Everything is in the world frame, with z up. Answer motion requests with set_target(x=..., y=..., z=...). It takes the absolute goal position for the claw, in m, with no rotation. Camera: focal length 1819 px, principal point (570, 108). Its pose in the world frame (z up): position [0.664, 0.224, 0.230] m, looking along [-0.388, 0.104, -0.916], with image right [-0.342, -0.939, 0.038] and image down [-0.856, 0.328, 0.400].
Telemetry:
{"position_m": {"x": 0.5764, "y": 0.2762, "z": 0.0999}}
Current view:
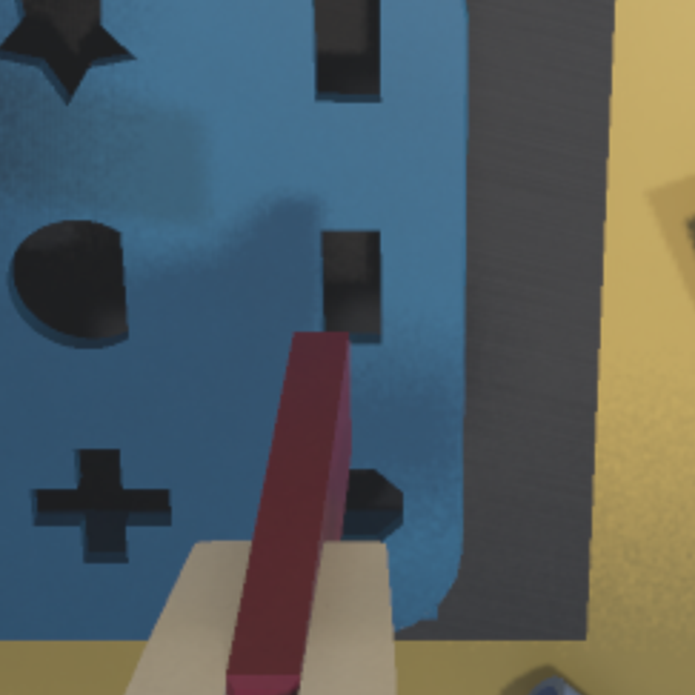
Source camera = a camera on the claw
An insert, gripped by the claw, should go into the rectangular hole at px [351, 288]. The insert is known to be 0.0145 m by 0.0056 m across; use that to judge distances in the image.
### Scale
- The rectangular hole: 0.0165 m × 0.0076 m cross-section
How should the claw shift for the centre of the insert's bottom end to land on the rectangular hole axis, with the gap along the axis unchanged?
set_target(x=0.5654, y=0.2811, z=0.0999)
